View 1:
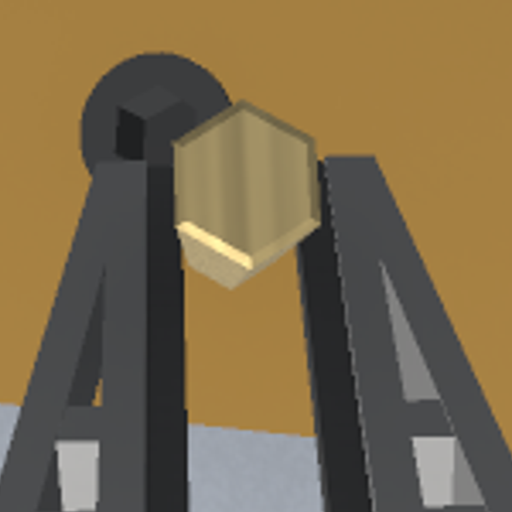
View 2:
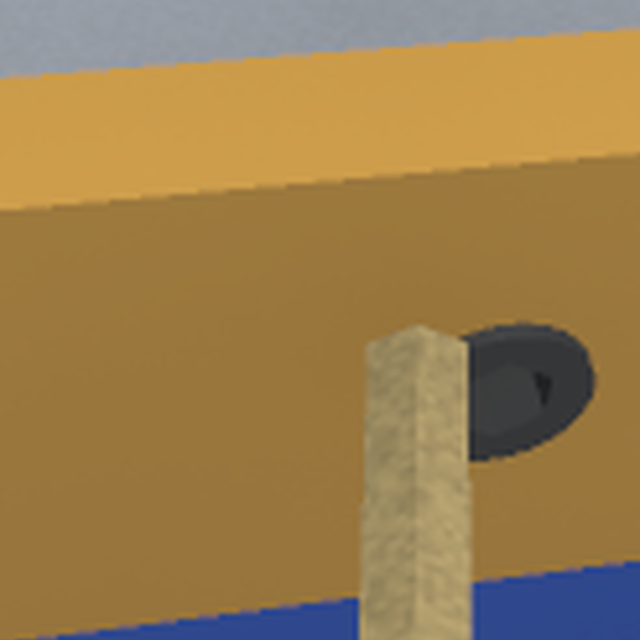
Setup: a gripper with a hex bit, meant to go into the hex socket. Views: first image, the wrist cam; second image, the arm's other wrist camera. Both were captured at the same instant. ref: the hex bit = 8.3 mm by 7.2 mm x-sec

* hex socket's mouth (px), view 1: (155, 132)
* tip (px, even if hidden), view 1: (229, 240)
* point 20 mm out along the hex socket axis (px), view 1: (94, 103)
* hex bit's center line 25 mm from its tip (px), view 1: (233, 226)
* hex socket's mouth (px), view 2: (501, 400)
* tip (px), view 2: (418, 356)
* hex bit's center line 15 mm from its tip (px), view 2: (416, 530)
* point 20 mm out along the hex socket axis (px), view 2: (567, 625)
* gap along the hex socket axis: 2.2 mm
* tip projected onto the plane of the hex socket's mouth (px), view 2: (411, 332)
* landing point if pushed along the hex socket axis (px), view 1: (234, 242)

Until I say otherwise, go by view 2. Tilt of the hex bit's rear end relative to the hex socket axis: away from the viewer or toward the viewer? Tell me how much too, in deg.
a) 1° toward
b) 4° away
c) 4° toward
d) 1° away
c

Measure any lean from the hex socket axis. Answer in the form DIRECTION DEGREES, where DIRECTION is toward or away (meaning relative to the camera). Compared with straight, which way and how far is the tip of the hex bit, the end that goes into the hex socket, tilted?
away 4

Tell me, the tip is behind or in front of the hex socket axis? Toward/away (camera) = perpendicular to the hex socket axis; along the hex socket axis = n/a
in front

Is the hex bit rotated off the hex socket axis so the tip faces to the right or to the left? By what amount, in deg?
12° right

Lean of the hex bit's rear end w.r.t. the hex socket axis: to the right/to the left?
left

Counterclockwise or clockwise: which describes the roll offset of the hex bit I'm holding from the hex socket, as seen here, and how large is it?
Counterclockwise, 6°.

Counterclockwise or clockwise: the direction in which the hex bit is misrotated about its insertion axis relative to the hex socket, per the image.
counterclockwise

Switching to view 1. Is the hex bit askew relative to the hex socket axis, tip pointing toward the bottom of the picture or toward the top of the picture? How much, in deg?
1° up

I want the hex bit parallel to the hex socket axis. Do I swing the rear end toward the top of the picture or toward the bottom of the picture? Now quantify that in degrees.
1° up
